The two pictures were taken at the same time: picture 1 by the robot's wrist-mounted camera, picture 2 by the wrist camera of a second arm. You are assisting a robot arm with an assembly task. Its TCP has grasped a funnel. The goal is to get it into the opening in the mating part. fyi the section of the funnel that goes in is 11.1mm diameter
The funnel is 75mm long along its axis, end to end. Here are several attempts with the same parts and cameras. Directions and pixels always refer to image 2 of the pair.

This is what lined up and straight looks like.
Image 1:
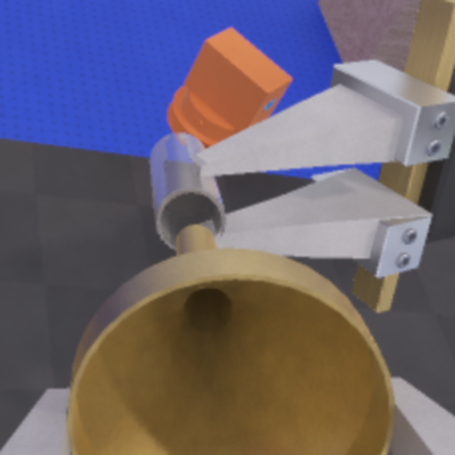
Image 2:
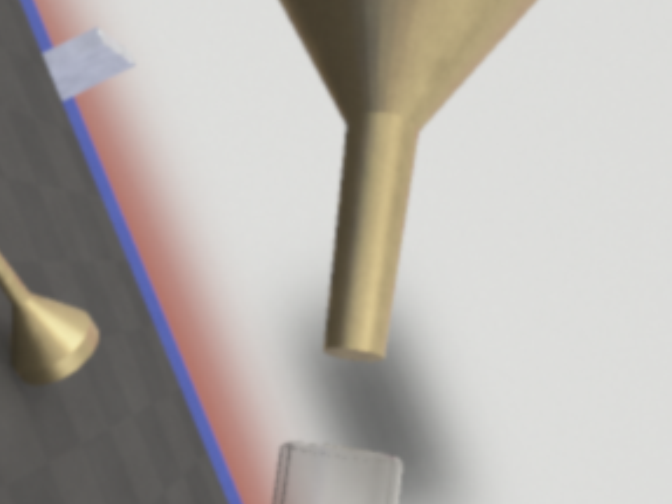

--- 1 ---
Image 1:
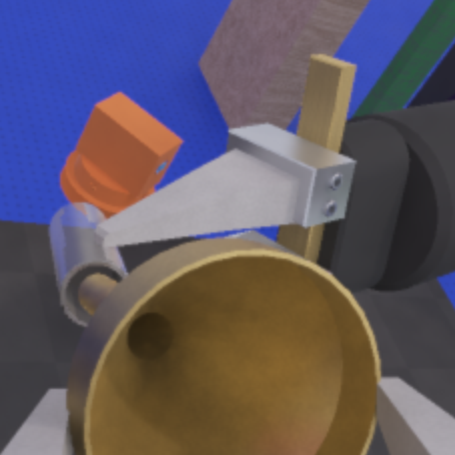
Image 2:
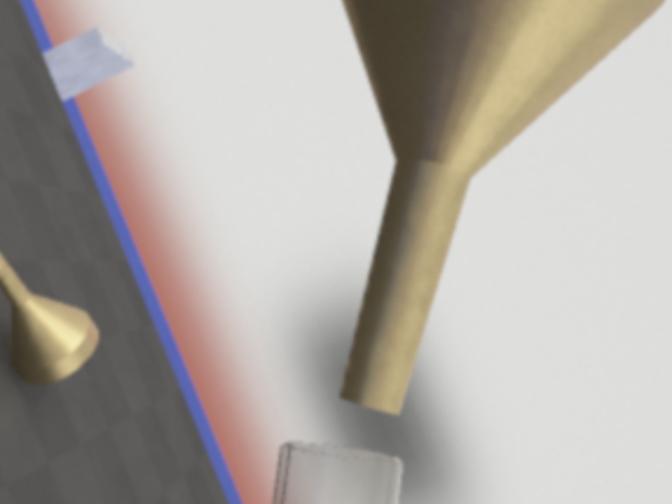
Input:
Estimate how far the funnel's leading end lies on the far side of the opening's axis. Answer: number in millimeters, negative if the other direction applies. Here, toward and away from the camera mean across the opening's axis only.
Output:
+1.1
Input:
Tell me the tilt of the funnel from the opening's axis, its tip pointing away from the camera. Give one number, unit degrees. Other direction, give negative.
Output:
+10
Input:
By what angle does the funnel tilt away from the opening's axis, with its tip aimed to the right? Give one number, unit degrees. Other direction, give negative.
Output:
-8
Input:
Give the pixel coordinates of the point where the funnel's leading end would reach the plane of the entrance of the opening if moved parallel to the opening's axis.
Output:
(362, 455)
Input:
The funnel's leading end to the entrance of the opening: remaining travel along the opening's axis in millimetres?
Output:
7.3 mm

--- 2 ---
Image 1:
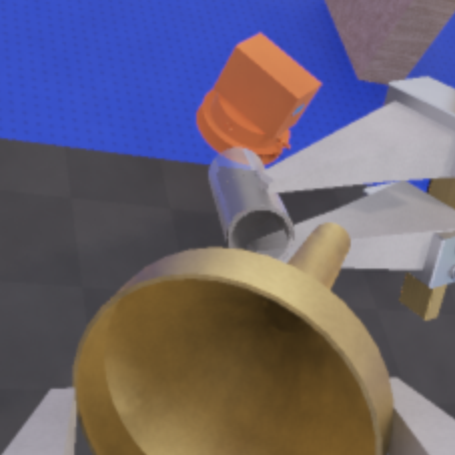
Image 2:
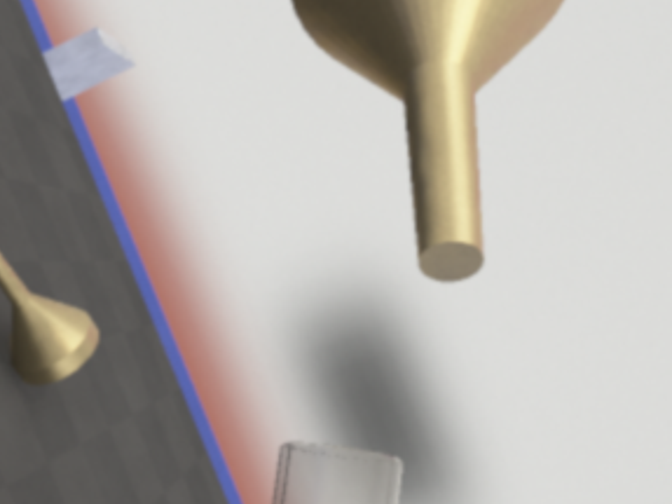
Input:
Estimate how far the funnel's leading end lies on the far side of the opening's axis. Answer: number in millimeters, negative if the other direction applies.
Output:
-8.9
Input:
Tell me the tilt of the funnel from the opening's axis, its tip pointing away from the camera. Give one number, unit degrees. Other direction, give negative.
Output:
-24
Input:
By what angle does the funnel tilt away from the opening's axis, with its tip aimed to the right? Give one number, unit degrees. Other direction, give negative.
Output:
+7
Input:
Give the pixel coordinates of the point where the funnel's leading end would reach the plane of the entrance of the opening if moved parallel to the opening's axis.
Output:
(428, 458)
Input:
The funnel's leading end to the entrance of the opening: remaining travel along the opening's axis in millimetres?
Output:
27.0 mm
